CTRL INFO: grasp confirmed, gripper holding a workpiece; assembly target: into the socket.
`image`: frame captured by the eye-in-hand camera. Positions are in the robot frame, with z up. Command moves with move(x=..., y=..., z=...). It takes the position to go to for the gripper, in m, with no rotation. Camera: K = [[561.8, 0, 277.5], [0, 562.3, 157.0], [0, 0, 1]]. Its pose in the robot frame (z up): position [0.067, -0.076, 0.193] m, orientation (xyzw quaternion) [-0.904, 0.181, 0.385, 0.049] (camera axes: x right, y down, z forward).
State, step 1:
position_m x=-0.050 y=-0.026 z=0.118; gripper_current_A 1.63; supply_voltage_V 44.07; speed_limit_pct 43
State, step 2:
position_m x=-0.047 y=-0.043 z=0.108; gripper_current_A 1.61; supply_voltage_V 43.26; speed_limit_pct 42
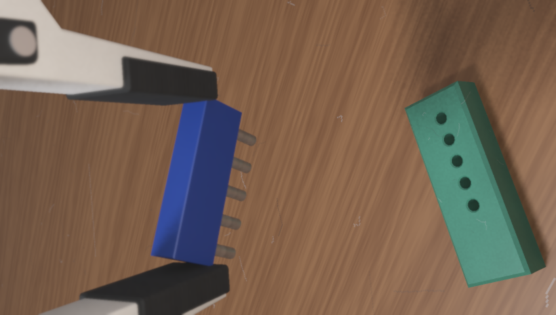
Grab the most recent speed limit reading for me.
42%
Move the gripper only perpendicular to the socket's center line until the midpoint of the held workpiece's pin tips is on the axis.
move(x=-0.023, y=-0.046, z=0.108)
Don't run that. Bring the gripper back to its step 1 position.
move(x=-0.050, y=-0.026, z=0.118)
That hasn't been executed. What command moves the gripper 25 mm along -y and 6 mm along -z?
move(x=-0.047, y=-0.068, z=0.102)
